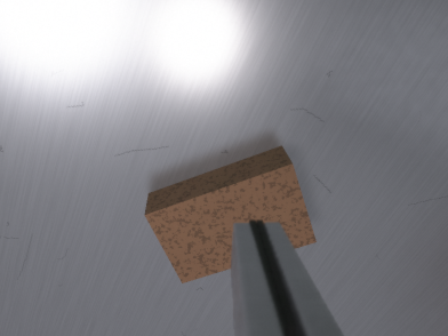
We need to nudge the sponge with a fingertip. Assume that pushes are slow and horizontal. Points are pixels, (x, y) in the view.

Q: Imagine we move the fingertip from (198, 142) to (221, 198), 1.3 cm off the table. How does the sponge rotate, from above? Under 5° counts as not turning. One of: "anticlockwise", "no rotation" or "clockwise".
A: no rotation
